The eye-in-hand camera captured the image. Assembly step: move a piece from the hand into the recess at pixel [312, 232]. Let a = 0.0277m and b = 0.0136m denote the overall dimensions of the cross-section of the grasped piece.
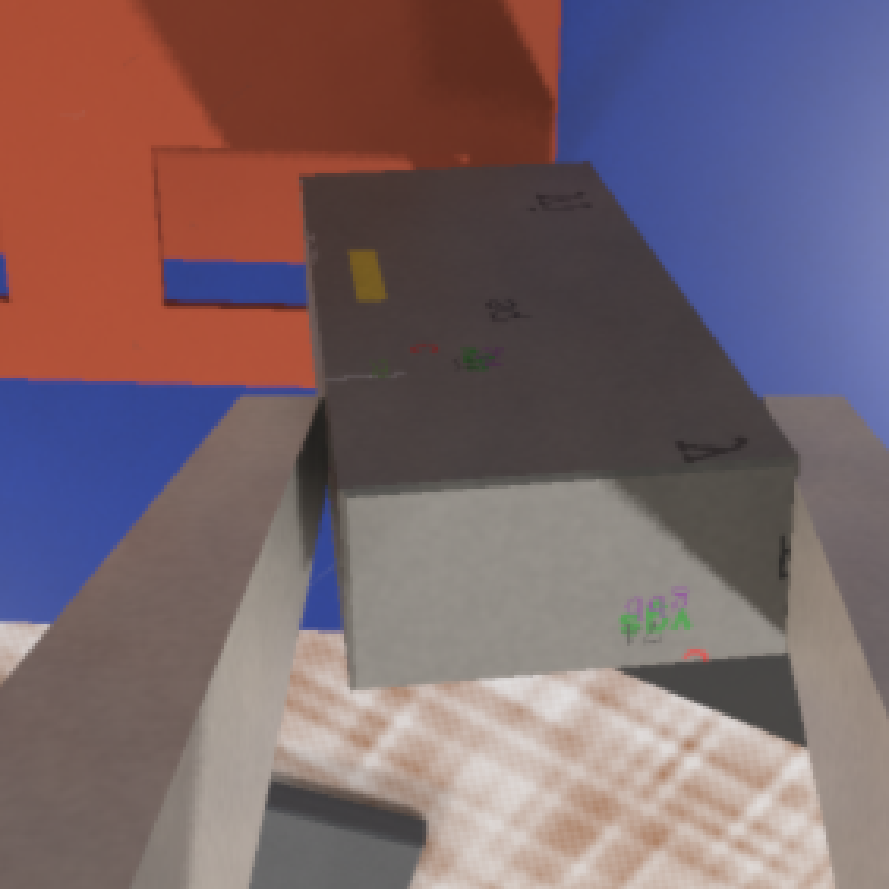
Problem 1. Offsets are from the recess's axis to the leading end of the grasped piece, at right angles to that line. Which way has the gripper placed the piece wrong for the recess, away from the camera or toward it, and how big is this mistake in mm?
Toward the camera, 7.3 mm.
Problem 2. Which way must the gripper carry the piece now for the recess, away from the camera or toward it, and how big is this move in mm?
Away from the camera, 7.3 mm.
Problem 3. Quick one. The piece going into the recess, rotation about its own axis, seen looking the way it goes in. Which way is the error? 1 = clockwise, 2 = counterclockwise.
2
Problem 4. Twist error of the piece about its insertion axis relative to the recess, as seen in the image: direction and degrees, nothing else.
counterclockwise 2°
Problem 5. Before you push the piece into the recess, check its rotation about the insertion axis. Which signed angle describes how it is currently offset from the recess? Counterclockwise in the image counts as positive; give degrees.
+2°
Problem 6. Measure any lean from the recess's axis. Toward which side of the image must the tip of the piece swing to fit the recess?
Right
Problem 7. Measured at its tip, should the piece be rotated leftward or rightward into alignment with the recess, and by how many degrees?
Rightward, 8°
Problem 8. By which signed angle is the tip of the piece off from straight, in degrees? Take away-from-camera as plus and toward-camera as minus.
+7°
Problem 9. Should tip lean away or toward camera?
toward
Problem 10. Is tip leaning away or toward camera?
away
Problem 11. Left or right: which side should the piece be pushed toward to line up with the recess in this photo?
left
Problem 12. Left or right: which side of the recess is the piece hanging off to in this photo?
right
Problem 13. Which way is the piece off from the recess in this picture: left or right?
right
